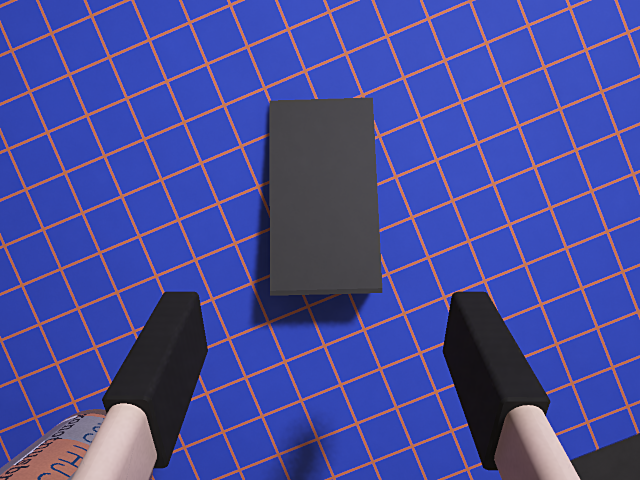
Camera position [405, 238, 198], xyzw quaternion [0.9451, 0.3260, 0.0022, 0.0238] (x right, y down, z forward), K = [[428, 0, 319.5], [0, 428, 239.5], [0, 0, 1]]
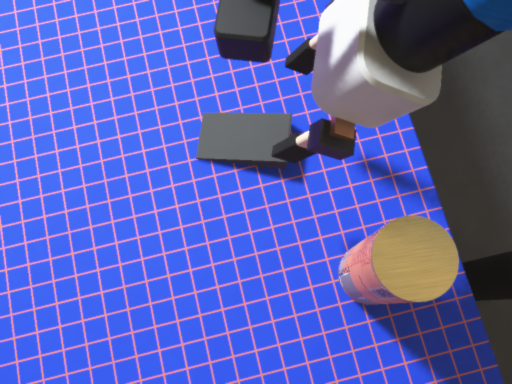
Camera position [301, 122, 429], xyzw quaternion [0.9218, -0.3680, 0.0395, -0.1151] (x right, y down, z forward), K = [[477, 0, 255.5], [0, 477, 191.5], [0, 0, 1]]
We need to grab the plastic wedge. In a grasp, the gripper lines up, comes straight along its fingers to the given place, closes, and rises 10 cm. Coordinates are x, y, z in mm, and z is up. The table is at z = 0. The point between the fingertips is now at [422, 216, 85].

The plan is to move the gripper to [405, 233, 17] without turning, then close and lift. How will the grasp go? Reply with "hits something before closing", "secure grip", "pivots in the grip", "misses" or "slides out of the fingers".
secure grip

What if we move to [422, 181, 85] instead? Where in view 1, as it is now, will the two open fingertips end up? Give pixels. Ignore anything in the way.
[125, 424] and [363, 425]

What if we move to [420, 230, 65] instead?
[242, 268] and [450, 268]

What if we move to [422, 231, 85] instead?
[237, 279] and [481, 279]

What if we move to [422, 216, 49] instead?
[232, 298] and [417, 299]

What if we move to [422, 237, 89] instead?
[248, 263] and [503, 263]

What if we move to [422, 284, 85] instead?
[360, 121] and [610, 120]

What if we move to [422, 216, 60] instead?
[225, 304] and [424, 305]

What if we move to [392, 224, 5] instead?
[210, 227] and [354, 227]
